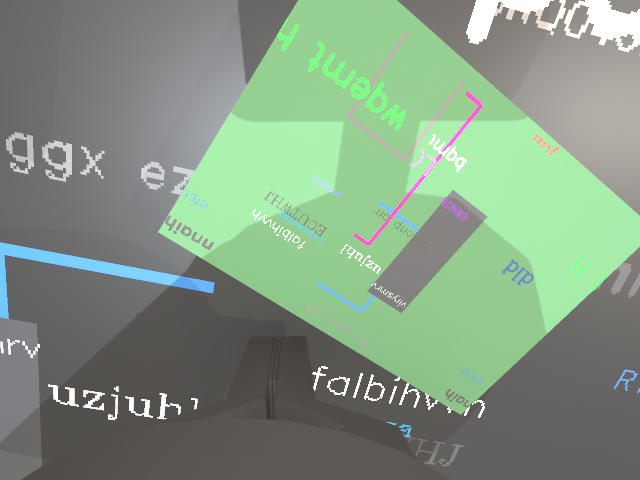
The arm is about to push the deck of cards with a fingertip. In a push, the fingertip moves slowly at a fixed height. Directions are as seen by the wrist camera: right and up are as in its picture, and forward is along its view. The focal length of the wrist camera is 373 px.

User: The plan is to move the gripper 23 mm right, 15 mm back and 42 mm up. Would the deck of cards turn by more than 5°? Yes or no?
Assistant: Yes

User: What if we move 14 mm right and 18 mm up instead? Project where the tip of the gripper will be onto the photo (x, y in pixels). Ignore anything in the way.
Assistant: (326, 305)

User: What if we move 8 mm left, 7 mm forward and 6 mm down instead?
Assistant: (258, 379)

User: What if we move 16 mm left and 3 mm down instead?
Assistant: (227, 378)
